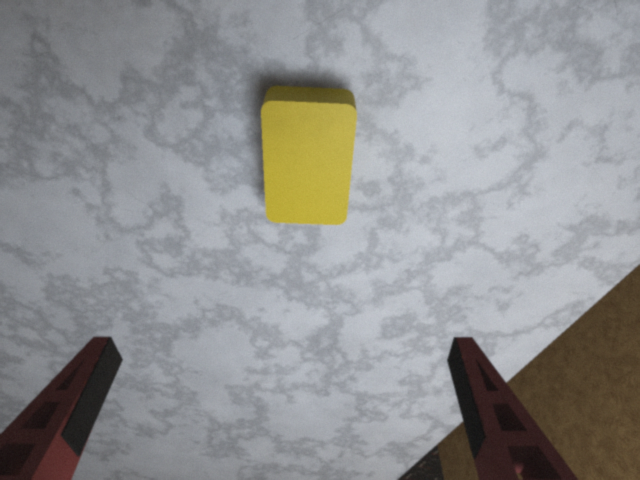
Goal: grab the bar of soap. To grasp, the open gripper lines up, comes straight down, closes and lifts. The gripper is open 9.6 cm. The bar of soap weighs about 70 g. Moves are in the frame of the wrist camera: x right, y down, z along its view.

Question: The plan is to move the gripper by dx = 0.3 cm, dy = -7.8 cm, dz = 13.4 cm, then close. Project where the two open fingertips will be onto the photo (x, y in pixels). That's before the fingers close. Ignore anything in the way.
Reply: [228, 164] and [386, 163]

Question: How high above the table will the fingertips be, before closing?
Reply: 0.6 cm

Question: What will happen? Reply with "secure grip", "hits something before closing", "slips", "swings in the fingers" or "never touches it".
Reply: secure grip

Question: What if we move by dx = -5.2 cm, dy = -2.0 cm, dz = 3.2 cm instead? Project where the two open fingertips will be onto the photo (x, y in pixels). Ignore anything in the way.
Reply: [16, 270] and [278, 270]

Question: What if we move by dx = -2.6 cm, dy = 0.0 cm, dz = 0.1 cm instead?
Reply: [29, 347] and [358, 348]

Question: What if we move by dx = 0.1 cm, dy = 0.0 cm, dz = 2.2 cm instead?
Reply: [151, 331] and [433, 331]
